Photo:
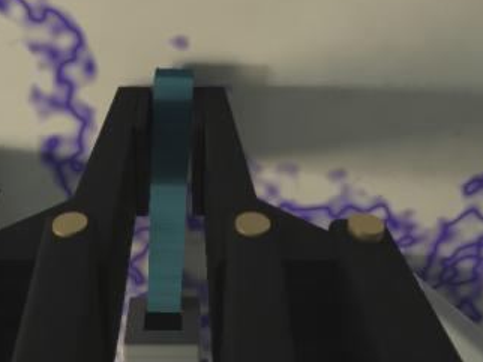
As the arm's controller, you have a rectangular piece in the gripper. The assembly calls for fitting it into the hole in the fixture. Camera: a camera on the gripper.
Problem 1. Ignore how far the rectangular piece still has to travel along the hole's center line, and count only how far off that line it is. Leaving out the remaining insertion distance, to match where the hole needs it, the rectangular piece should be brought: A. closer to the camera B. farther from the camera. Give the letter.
A
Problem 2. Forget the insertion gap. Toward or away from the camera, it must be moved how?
Toward the camera
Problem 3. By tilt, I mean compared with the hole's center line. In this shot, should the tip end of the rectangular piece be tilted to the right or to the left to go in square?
It should be tilted to the right.
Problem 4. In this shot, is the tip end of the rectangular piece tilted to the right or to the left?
It's tilted to the left.
